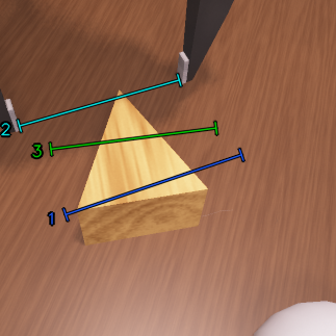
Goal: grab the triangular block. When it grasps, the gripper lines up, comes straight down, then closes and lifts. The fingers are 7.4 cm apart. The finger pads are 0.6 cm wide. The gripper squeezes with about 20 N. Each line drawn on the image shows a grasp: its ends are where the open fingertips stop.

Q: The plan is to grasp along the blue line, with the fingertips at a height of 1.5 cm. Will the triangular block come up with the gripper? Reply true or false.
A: true
